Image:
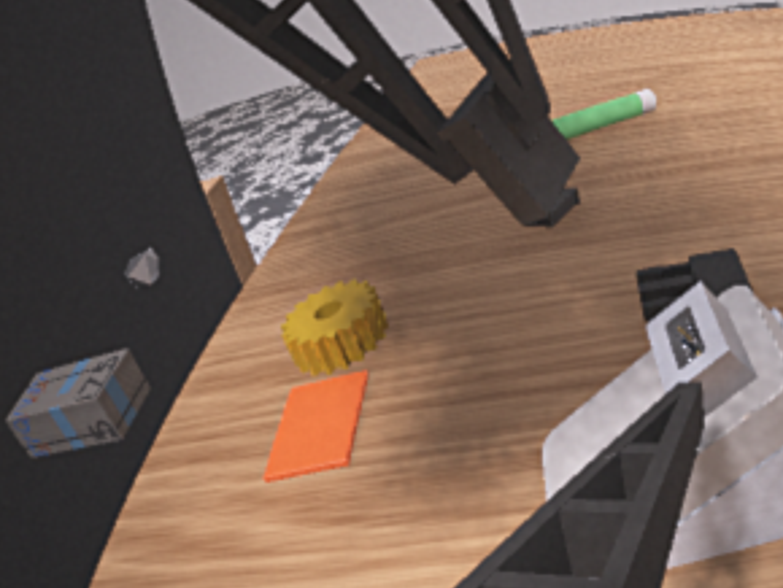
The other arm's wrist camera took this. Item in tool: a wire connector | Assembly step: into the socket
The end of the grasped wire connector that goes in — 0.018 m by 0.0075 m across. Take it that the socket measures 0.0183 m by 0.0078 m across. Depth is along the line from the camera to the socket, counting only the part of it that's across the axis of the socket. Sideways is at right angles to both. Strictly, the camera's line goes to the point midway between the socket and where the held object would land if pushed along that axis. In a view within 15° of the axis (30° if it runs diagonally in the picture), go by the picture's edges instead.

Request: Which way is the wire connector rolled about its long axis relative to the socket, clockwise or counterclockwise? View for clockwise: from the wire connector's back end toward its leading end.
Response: clockwise

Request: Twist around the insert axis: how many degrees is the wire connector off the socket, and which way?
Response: 30°, clockwise

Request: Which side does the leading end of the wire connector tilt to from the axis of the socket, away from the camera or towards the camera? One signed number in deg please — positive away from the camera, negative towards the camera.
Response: 2

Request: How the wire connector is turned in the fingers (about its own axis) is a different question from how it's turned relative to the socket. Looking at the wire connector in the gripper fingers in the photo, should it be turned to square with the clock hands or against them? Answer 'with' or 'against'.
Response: against

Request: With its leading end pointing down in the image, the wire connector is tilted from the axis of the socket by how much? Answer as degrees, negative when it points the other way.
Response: 6

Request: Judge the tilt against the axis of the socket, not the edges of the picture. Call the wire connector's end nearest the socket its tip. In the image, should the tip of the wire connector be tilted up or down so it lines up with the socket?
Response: up

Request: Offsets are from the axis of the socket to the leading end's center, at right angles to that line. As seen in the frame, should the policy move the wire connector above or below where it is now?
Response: Below

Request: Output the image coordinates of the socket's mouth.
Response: [684, 336]

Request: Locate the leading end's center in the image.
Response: [552, 191]

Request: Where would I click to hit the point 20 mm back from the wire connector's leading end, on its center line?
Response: [490, 114]

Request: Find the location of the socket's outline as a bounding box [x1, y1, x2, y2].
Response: [663, 304, 706, 371]

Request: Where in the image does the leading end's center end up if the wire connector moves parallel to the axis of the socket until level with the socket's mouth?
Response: [693, 326]
